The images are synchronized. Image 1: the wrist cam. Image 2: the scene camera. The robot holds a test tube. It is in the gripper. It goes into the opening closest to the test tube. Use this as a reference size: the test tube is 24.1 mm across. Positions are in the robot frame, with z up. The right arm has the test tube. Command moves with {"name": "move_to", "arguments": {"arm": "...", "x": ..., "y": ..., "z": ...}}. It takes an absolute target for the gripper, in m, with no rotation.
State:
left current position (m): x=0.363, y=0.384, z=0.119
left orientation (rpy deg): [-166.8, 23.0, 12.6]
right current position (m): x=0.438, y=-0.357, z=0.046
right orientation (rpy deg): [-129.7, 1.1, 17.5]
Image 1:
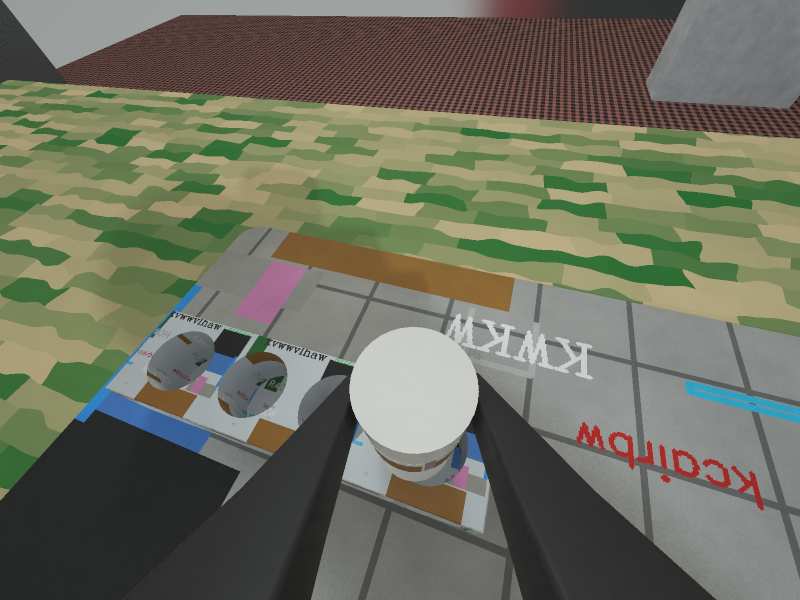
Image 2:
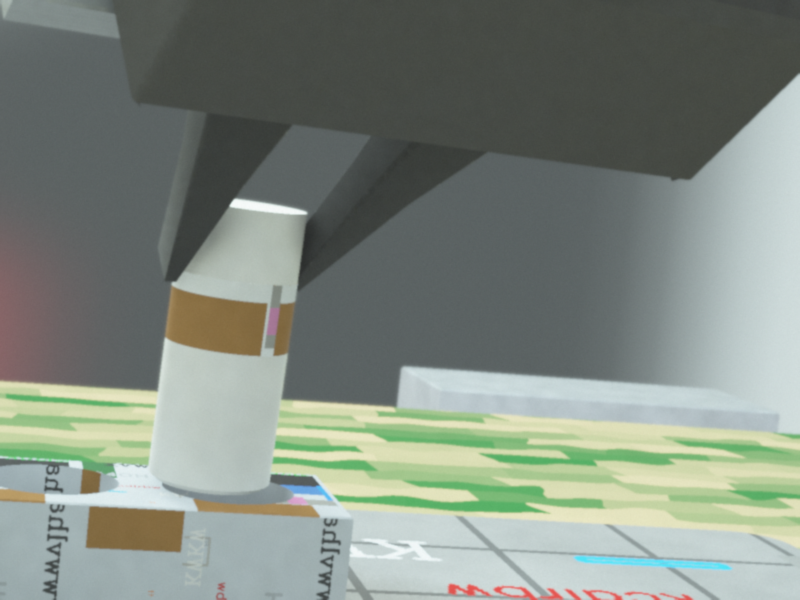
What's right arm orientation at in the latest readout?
[-129.7, 1.1, 17.5]
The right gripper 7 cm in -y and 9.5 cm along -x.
{"name": "move_to", "arguments": {"arm": "right", "x": 0.343, "y": -0.427, "z": 0.046}}
